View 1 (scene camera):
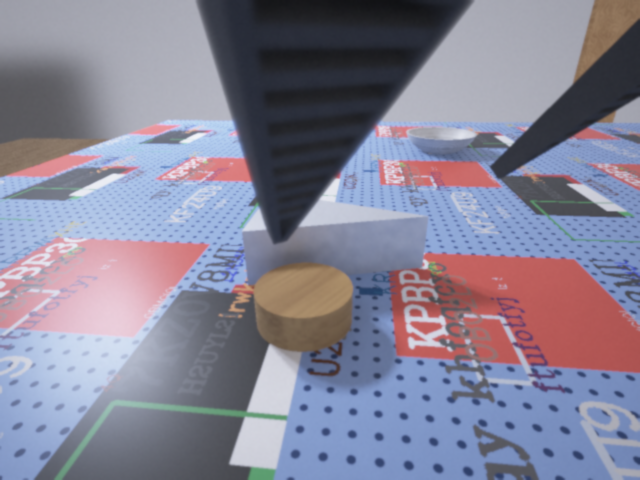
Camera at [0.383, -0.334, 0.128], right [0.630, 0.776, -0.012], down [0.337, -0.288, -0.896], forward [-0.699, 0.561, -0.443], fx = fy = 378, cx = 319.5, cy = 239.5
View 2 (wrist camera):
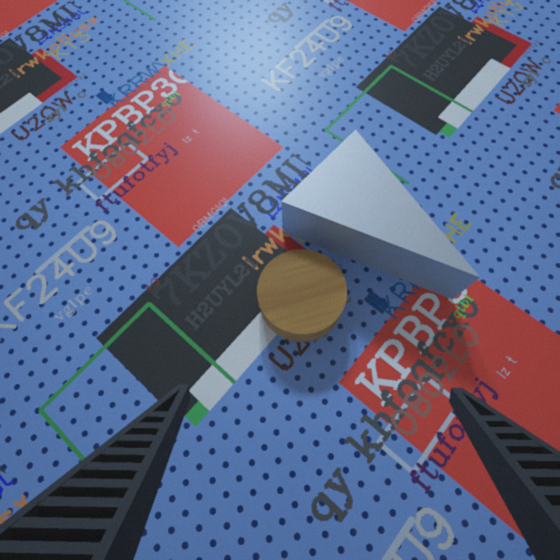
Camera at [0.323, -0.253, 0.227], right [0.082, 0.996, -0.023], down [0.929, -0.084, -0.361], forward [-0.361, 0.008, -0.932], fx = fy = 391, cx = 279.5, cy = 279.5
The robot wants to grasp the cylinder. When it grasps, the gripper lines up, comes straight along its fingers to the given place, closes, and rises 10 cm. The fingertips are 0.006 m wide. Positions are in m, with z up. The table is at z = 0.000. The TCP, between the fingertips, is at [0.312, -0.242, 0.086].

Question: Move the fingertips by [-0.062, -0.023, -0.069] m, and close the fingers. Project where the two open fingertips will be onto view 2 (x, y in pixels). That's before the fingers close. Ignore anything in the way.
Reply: [177, 294] and [335, 295]

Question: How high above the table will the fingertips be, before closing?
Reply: 0.018 m

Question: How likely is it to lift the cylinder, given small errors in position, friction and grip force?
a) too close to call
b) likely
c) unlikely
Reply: c
